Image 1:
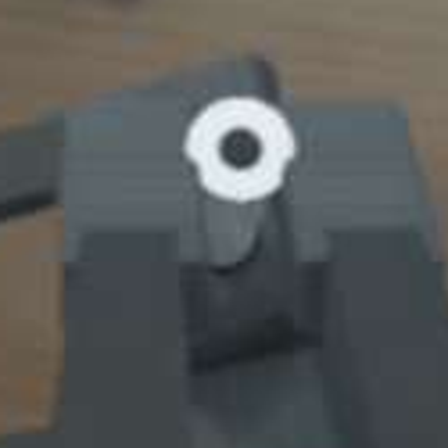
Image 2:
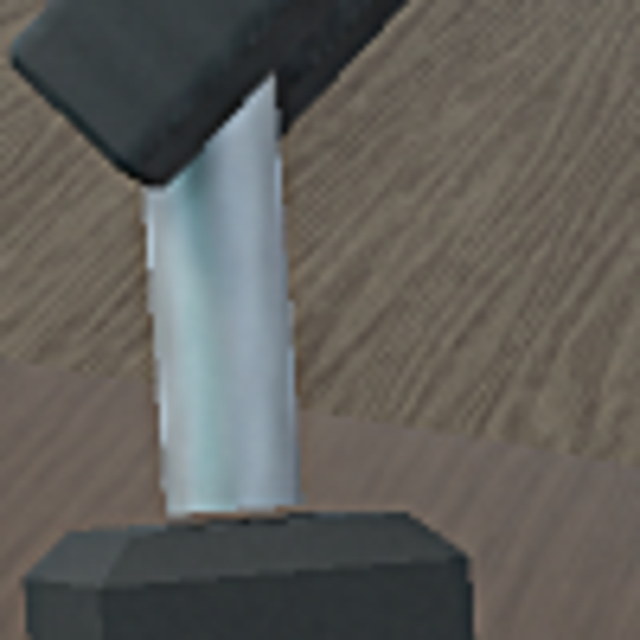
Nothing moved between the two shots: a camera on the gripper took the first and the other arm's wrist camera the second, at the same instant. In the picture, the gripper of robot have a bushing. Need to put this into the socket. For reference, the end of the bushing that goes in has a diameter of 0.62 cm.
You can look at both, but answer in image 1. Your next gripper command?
It's lined up and straight, so slide it straight in.
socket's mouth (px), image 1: (221,235)
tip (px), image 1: (221,234)
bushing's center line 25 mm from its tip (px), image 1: (239,153)
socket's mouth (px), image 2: (235,522)
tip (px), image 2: (234,509)
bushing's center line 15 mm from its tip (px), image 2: (211,174)
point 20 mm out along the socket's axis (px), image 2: (204,75)
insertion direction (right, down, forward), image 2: [0.08, 0.99, 0.11]
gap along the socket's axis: 0.06 cm
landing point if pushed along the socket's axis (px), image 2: (235,522)
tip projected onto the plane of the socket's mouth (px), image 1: (221,235)
